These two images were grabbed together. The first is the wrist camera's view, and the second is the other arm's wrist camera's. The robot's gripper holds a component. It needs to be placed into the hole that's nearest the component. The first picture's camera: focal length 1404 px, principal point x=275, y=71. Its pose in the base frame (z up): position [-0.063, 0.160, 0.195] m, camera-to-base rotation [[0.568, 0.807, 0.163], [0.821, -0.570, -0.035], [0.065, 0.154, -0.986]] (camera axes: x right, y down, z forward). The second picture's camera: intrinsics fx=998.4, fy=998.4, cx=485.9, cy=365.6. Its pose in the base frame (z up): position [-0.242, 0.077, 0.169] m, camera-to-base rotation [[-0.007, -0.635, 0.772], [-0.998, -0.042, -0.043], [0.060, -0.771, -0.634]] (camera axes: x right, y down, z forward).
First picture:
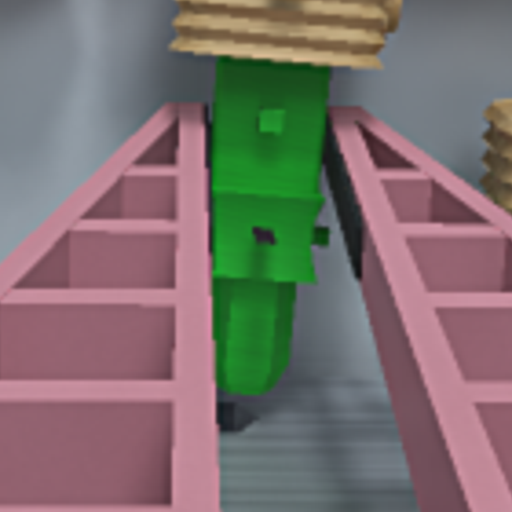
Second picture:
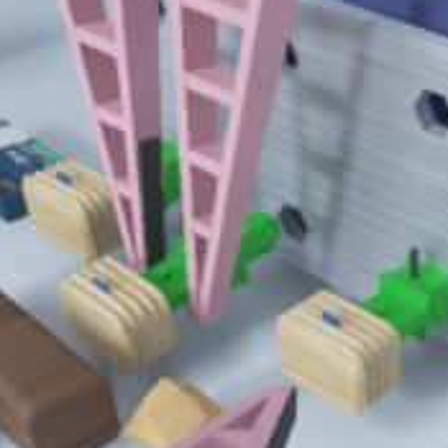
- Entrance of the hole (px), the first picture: x=213, y=417
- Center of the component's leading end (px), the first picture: x=243, y=386
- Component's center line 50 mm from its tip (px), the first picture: x=279, y=8
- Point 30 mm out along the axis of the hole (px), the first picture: x=218, y=195
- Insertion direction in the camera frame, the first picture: [-0.03, 0.99, 0.15]
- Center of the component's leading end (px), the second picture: x=272, y=225
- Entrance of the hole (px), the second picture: x=293, y=223
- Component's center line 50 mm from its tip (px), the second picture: x=120, y=314
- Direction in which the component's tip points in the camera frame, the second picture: [0.65, -0.53, 0.55]
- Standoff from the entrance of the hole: 4 mm
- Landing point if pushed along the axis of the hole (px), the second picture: x=283, y=219
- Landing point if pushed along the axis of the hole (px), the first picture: x=242, y=416
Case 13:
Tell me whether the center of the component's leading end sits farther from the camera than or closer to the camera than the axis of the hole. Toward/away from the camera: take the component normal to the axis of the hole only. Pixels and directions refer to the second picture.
Farther
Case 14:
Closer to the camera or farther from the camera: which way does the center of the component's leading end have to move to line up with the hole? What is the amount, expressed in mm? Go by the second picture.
Closer, 3 mm
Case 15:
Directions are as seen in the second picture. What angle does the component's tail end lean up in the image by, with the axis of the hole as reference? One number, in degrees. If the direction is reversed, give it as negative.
-2
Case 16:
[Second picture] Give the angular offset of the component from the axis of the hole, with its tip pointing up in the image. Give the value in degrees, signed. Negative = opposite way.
2
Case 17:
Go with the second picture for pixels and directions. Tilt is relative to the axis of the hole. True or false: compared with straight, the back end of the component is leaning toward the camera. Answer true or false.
false
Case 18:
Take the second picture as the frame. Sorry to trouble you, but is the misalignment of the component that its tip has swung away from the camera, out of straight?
No
